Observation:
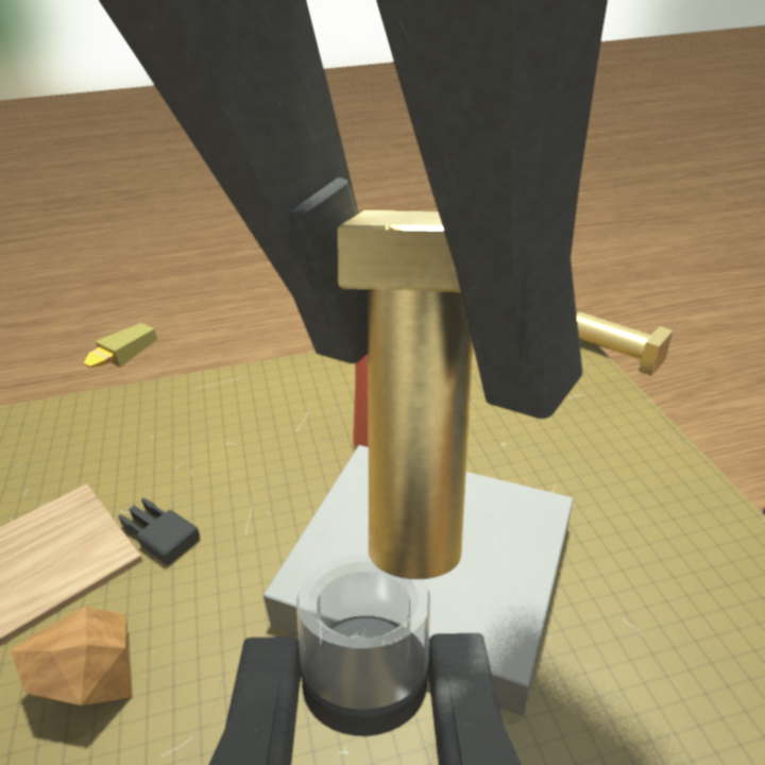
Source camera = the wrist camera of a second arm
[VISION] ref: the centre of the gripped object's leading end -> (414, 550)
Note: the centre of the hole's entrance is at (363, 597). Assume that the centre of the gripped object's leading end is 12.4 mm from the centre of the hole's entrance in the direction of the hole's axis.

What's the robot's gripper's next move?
Tilt the gripped object's rear end 4 degrees toward the camera, pivoting on its tip. Move the gripped object 9.6 mm left and 1.8 mm away from the camera. Then guide it straight in.
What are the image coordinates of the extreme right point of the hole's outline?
(411, 597)
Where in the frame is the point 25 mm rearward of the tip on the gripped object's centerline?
(418, 426)
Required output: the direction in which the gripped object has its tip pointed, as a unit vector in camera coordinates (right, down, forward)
[-0.01, 0.94, 0.34]
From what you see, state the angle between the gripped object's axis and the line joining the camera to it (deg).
56 degrees
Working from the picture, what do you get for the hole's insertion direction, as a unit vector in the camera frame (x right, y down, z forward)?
[0.00, 0.92, 0.40]
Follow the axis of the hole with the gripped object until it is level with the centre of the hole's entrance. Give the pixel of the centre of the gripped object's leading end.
(413, 604)
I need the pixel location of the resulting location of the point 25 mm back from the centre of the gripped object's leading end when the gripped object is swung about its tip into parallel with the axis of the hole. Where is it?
(417, 430)
